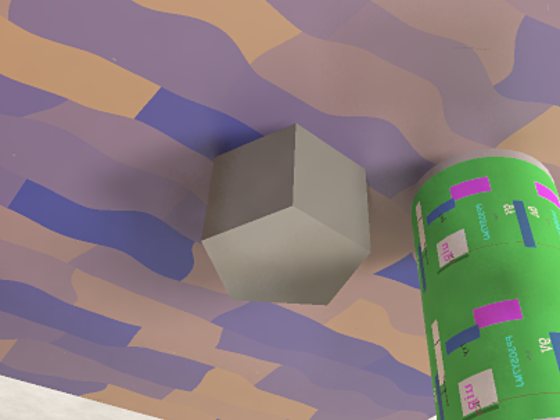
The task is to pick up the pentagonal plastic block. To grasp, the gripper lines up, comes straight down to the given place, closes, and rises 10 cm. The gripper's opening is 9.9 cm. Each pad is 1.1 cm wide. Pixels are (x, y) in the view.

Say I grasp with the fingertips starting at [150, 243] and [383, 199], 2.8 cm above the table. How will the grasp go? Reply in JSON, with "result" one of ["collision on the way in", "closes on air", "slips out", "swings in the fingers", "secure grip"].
{"result": "secure grip"}
